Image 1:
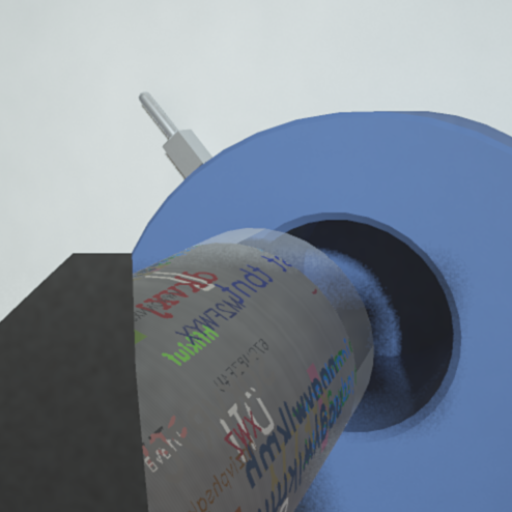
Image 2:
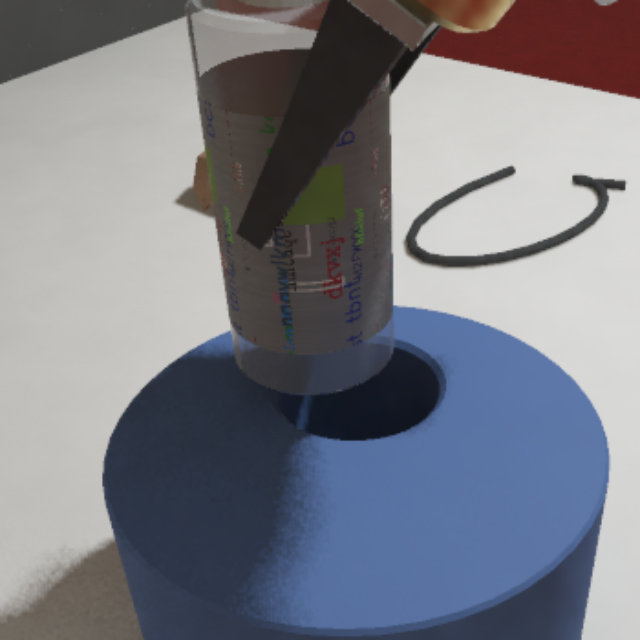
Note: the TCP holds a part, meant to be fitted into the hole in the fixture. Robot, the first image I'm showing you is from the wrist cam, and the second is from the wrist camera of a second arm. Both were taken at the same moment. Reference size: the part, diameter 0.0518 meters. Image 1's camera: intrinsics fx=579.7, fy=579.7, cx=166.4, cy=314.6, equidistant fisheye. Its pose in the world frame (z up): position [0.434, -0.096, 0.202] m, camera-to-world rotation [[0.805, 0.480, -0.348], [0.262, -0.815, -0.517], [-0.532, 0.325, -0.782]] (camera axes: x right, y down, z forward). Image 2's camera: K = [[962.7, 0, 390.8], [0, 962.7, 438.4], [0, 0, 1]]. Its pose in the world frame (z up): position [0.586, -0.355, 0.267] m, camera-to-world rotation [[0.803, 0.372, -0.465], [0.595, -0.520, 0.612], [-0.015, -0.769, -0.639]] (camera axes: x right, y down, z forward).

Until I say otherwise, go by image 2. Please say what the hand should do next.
Shift the part 13.3 mm right and 5.7 mm closer to the camera. Then guide it straight in.
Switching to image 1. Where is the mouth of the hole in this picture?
[338, 335]
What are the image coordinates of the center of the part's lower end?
[265, 337]
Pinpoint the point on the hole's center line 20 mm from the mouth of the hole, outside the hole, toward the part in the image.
[311, 370]
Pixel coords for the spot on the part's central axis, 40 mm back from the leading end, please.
[174, 419]
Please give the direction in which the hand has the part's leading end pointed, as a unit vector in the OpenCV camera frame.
[0.53, -0.32, 0.78]
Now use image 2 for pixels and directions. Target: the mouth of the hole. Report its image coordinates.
[357, 384]
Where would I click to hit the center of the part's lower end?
[314, 351]
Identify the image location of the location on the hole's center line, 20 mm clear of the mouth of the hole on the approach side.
[355, 333]
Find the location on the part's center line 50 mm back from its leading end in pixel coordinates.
[303, 210]
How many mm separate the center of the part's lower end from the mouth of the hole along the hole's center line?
10.2 mm
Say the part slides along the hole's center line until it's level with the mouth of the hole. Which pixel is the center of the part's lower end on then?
[316, 376]
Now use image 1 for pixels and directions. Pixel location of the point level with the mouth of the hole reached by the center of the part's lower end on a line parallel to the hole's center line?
[282, 322]
